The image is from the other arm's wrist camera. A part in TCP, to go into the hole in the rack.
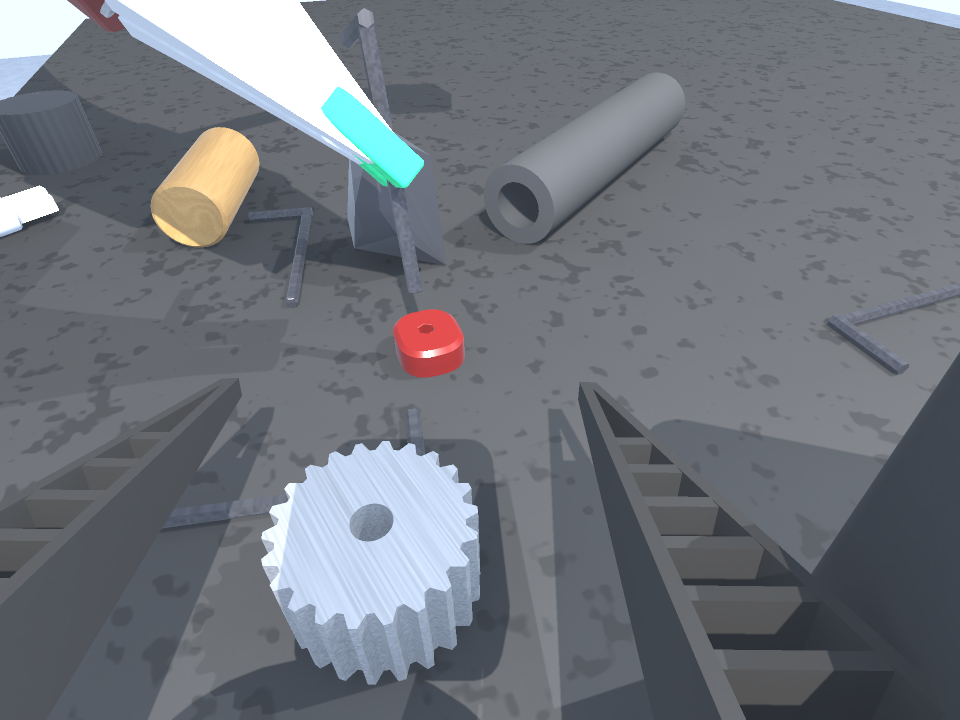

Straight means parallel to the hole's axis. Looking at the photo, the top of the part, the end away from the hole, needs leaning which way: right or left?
right
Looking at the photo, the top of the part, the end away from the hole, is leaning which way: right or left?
left
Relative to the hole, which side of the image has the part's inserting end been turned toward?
Right
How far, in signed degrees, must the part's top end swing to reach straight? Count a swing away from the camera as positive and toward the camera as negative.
-20°
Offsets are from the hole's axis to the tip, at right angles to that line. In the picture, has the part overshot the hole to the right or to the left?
It has overshot to the left.
